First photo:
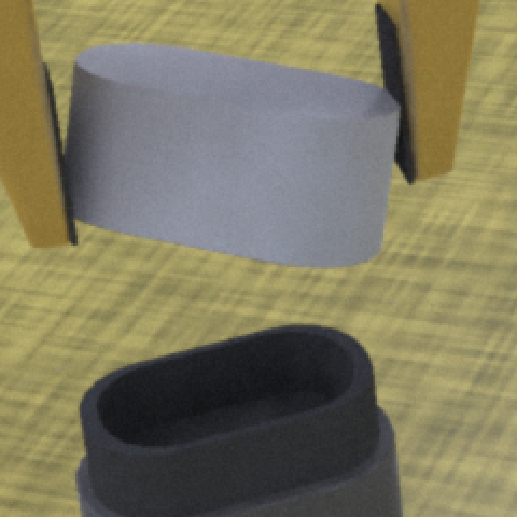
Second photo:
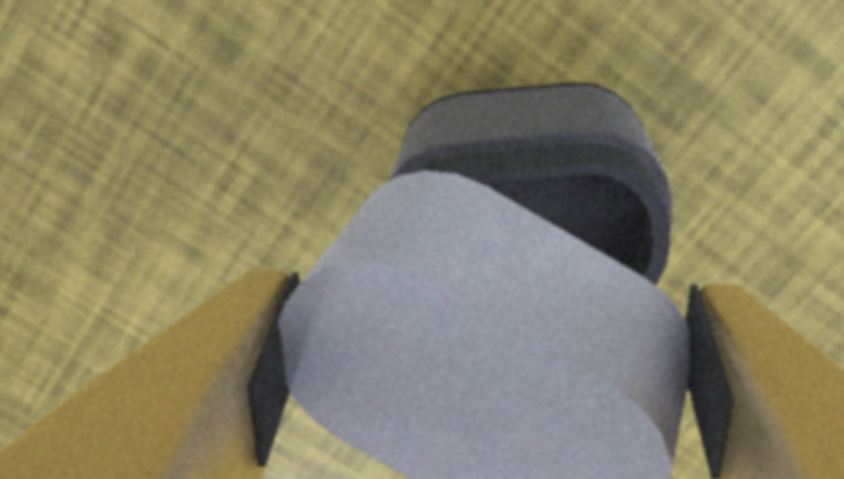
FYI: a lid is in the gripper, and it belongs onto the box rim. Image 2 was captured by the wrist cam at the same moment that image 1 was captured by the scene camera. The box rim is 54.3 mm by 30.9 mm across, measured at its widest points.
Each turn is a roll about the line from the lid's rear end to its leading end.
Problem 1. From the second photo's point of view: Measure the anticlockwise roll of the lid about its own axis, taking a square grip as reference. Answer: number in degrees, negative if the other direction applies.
-24
